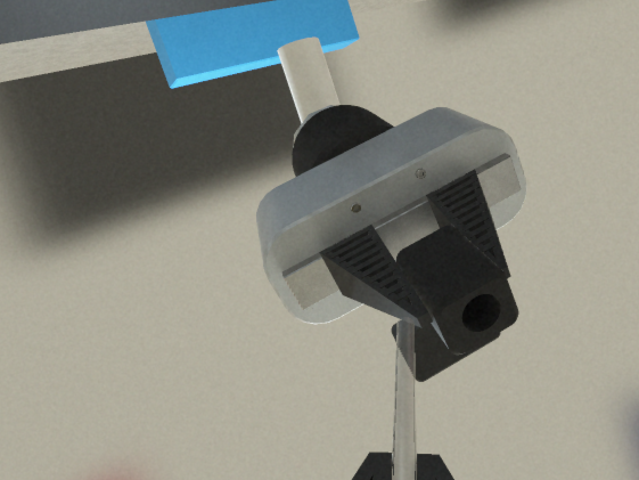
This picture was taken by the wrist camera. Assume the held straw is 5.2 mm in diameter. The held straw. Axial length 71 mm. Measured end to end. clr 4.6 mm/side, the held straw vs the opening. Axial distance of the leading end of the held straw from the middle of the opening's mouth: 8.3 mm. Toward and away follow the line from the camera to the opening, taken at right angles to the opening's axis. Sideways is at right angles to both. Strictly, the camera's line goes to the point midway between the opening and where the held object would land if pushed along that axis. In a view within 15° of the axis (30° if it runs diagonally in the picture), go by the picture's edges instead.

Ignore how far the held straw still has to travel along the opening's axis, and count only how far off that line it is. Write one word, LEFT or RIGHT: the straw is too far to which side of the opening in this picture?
LEFT
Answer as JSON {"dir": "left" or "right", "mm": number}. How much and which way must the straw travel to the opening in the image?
{"dir": "right", "mm": 21.5}
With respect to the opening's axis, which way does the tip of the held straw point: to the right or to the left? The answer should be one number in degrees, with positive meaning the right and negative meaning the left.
17
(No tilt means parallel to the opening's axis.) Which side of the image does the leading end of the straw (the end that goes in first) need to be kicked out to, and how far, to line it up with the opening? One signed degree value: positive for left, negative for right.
17°
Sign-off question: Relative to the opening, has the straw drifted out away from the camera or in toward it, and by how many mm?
In toward the camera, 22.6 mm
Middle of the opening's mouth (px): x=481, y=313
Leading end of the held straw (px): x=405, y=324
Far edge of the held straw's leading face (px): x=410, y=330
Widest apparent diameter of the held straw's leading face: 17 px
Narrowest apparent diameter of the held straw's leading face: 15 px
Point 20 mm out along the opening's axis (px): x=513, y=350
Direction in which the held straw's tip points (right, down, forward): [0.06, -0.30, 0.95]
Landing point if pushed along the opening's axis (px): x=396, y=309
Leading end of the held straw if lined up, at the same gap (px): x=493, y=327
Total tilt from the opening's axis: 20 degrees
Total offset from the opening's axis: 0.0312 m
